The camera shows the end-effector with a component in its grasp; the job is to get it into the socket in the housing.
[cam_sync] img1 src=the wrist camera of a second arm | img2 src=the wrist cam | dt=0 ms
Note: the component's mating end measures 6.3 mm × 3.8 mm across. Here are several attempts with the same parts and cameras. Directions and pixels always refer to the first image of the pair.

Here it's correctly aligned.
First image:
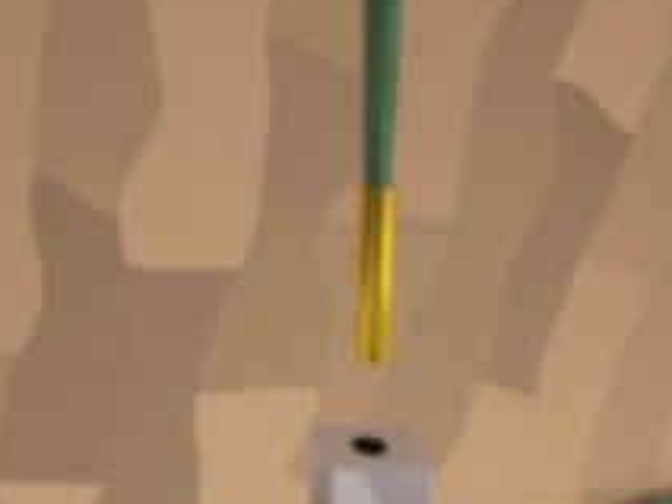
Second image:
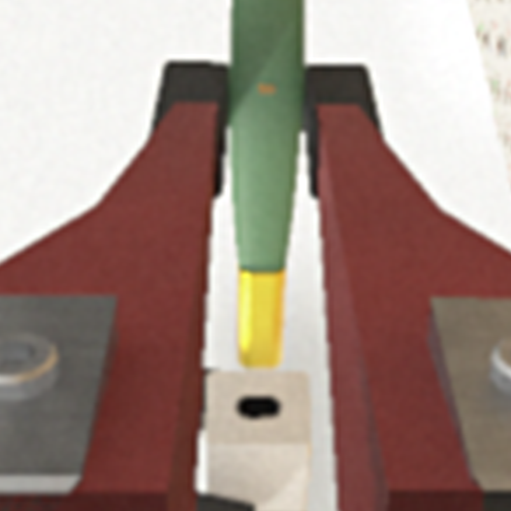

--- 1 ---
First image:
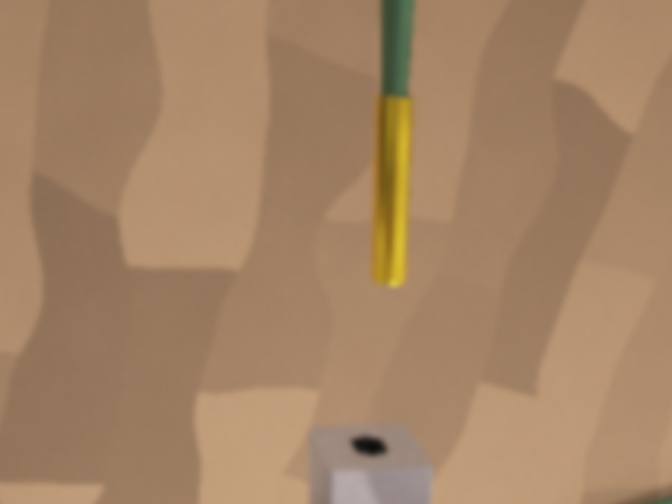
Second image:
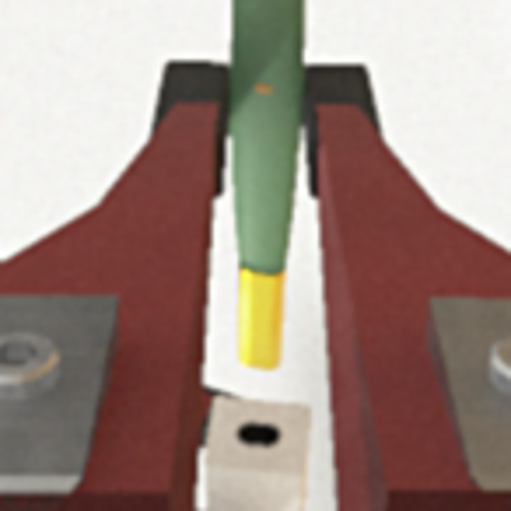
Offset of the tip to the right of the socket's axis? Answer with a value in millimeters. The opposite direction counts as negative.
2
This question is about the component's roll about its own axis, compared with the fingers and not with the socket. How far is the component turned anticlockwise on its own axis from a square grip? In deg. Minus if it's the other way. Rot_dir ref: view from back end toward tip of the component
-13
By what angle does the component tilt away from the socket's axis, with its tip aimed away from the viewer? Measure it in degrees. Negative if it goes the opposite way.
0
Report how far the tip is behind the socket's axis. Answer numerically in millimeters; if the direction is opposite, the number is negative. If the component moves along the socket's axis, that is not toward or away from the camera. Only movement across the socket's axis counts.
0
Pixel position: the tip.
(387, 279)
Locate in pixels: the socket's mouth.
(369, 445)
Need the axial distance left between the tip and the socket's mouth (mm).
20 mm

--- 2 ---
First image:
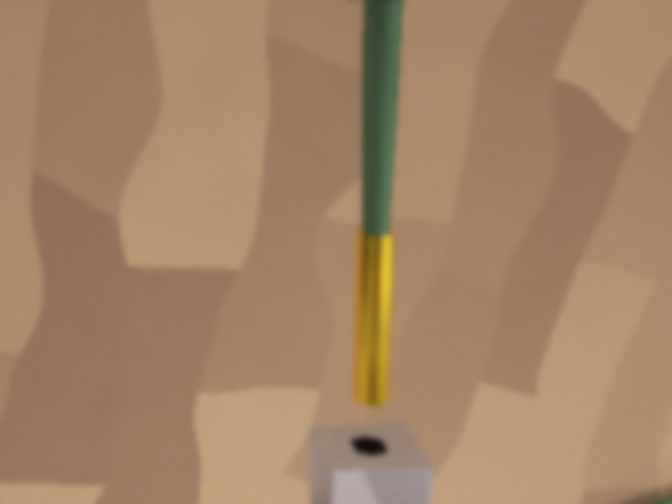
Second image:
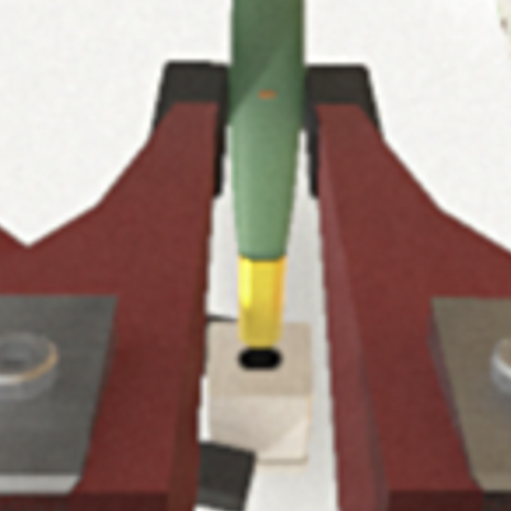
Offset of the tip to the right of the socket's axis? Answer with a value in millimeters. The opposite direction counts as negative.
0
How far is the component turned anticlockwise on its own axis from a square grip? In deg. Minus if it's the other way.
0
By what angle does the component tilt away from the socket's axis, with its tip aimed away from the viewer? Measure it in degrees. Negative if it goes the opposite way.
0
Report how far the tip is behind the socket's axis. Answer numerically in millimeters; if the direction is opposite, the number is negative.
0
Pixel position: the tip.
(370, 398)
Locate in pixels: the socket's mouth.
(369, 445)
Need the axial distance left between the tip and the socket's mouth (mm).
6 mm

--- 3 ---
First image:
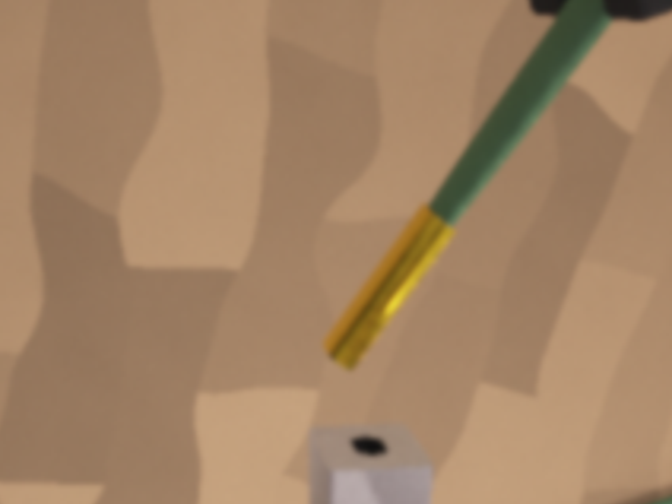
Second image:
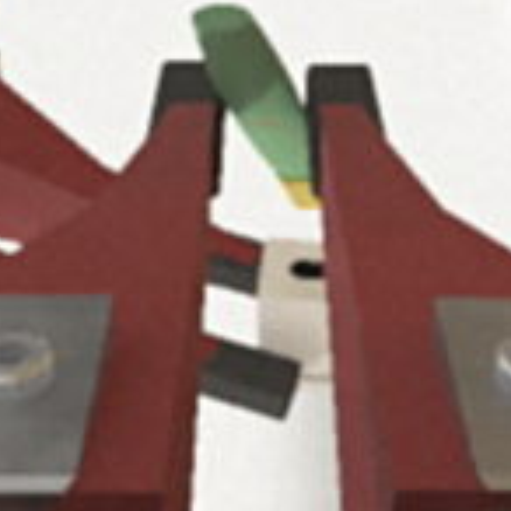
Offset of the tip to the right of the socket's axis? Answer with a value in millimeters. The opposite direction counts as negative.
-4
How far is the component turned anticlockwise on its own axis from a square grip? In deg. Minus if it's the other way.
-1
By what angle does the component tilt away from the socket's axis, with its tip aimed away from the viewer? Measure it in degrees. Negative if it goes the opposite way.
-2
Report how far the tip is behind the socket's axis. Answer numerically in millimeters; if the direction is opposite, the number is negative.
-2
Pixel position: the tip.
(337, 356)
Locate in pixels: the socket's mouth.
(369, 445)
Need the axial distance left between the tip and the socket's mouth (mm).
11 mm

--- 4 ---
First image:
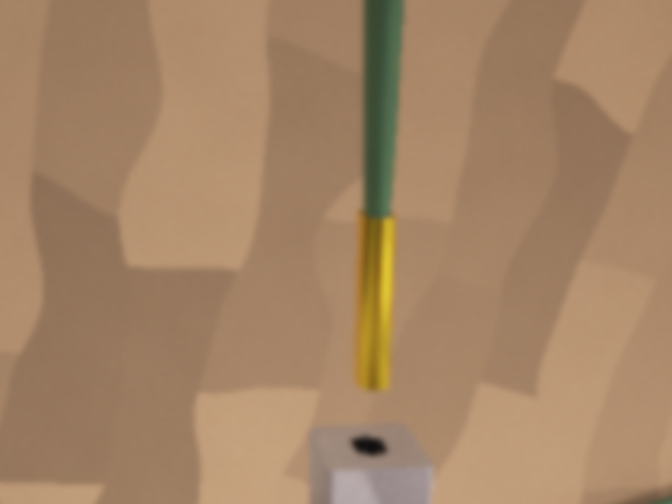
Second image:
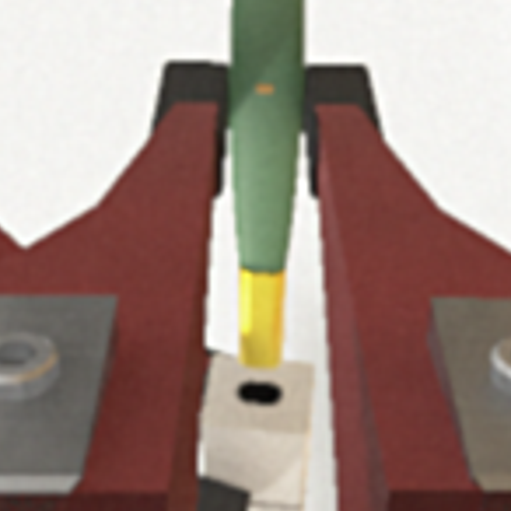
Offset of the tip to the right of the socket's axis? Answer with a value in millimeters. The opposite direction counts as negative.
0
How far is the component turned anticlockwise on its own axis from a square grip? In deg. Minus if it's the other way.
-6
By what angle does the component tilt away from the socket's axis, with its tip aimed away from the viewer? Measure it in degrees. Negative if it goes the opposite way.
0
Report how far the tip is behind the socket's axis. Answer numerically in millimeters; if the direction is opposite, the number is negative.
0
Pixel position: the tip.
(371, 383)
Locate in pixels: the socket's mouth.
(369, 445)
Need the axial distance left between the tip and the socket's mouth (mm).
8 mm

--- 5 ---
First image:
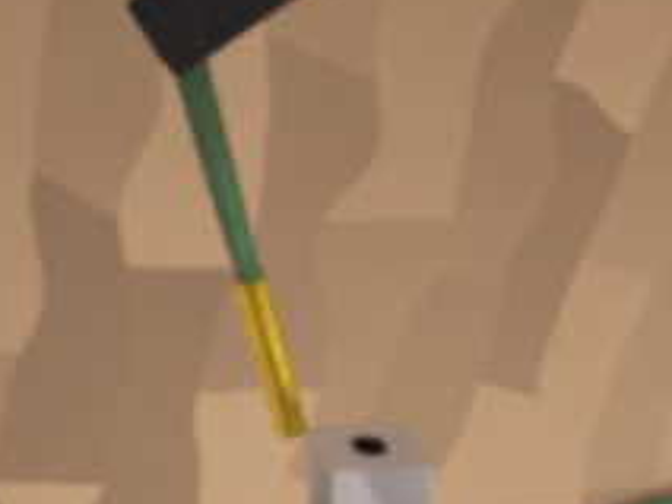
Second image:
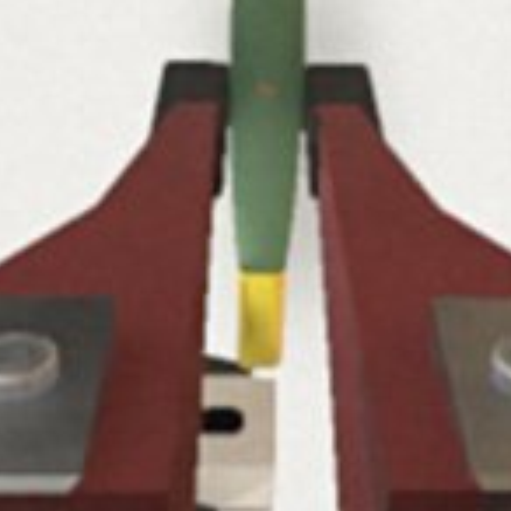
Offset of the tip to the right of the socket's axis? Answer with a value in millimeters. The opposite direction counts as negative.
-9
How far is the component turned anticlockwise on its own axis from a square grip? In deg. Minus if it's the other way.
0
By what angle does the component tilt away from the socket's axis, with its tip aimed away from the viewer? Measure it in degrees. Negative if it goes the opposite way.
3
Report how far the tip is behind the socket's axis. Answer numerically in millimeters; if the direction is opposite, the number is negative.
3
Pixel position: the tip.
(291, 429)
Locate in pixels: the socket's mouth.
(369, 445)
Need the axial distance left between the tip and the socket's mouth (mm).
1 mm
